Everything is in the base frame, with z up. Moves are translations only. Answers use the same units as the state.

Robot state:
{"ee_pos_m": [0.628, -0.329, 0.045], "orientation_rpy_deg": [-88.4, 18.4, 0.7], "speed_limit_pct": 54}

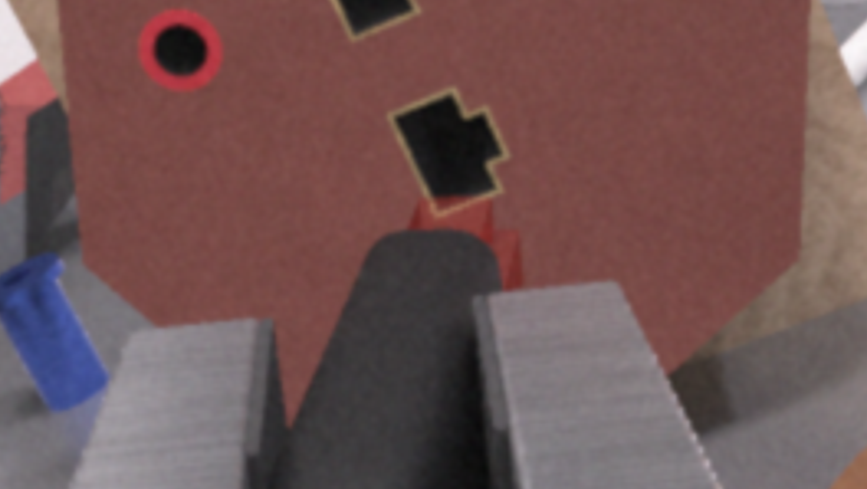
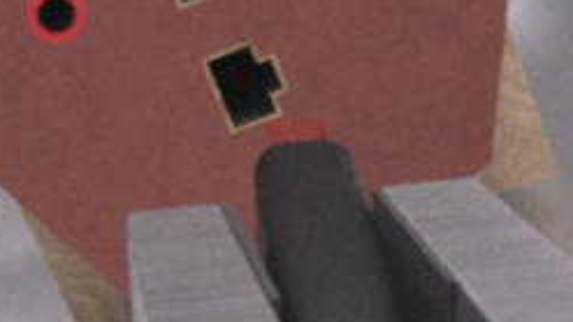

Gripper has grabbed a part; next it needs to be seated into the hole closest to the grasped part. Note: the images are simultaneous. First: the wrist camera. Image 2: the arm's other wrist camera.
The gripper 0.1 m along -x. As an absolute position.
[0.528, -0.329, 0.045]
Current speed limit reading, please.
54%
